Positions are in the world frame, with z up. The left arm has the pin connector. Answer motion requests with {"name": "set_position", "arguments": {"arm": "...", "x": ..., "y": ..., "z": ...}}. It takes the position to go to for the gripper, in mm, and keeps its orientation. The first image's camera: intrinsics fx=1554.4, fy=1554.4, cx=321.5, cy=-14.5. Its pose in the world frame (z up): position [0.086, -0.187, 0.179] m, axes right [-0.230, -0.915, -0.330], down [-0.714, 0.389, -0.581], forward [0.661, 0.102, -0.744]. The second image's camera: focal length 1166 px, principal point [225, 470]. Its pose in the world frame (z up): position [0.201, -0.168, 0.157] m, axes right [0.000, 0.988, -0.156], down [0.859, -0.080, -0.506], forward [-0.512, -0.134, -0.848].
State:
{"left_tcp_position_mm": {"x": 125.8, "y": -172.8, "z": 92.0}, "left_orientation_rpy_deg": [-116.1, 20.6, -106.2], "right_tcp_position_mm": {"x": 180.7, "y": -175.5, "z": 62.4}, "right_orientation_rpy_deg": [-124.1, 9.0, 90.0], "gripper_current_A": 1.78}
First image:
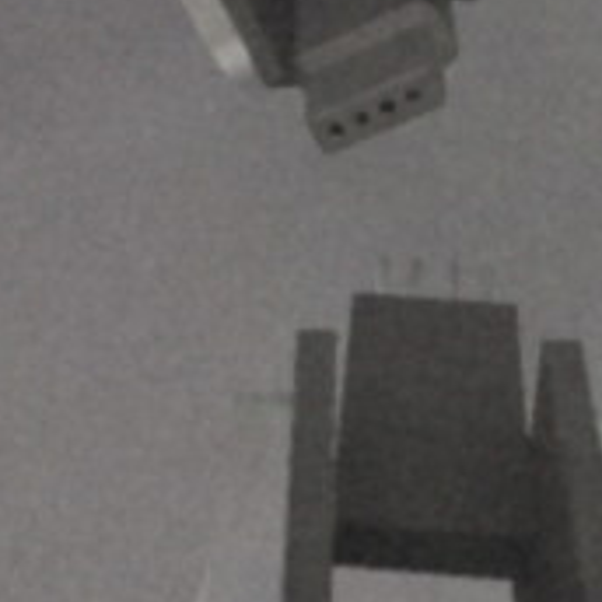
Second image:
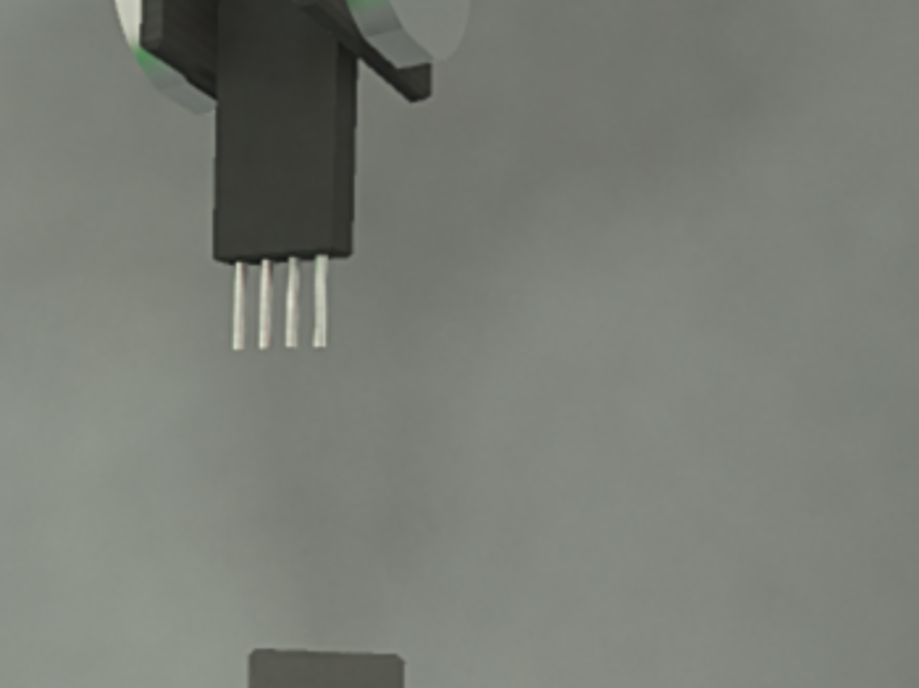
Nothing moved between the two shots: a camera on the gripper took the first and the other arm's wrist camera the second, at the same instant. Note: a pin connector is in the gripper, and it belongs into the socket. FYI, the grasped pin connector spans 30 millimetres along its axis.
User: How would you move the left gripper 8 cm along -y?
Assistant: {"name": "set_position", "arguments": {"arm": "left", "x": 125.8, "y": -252.8, "z": 92.0}}
